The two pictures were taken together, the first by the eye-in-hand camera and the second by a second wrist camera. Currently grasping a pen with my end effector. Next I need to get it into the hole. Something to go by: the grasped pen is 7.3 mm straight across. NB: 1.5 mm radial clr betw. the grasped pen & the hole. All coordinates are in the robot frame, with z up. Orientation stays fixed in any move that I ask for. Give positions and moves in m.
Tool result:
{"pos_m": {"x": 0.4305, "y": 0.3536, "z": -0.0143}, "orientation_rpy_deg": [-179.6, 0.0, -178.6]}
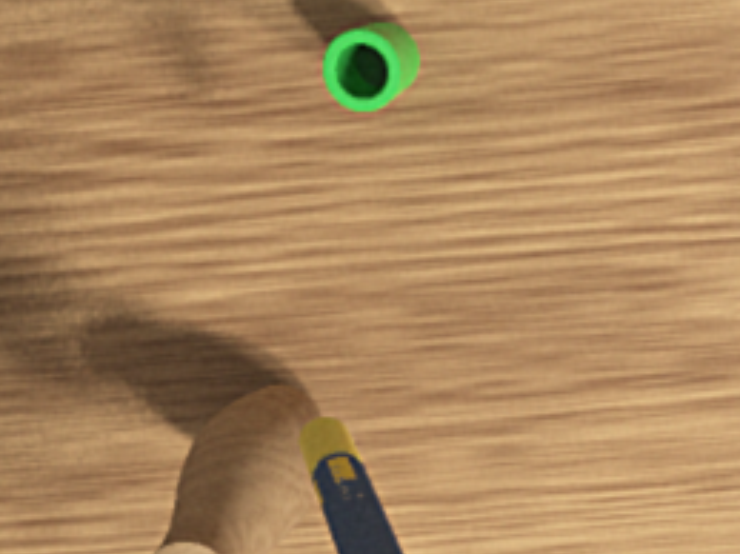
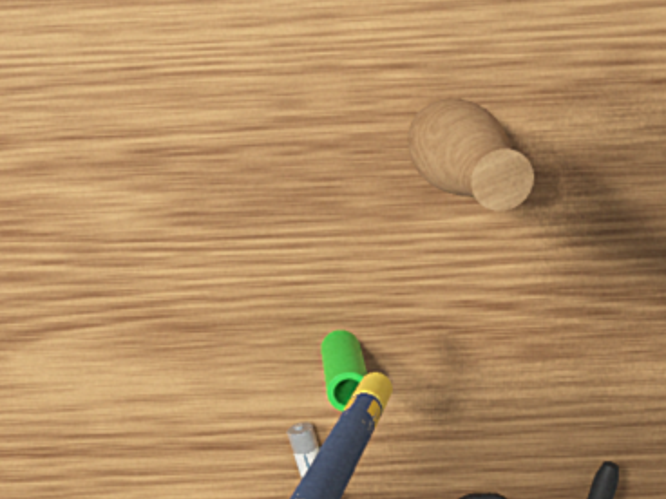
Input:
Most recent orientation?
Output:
[-179.6, 0.0, -178.6]
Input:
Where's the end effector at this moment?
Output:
{"x": 0.4305, "y": 0.3536, "z": -0.0143}
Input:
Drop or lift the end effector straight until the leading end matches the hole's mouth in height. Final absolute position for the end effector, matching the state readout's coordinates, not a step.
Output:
{"x": 0.4305, "y": 0.3536, "z": -0.1041}
